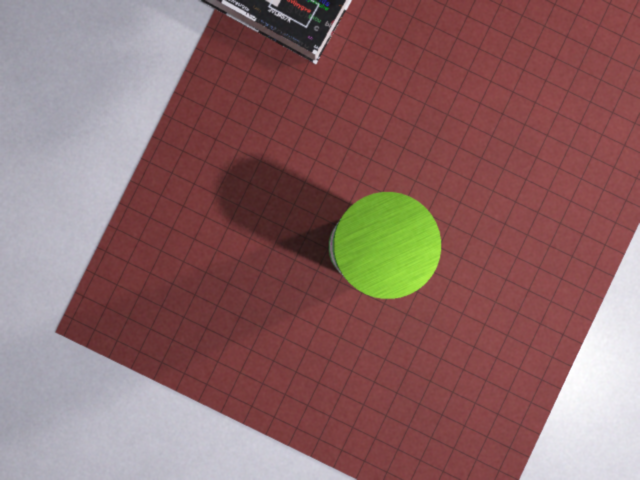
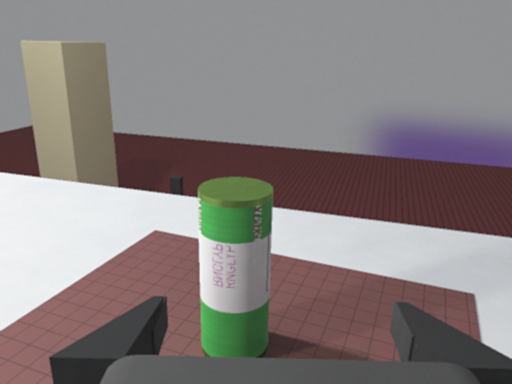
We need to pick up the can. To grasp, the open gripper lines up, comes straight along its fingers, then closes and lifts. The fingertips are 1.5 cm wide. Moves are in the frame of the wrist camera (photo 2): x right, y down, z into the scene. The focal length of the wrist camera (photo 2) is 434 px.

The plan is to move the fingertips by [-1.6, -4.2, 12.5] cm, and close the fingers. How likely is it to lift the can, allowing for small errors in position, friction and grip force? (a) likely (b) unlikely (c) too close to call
c
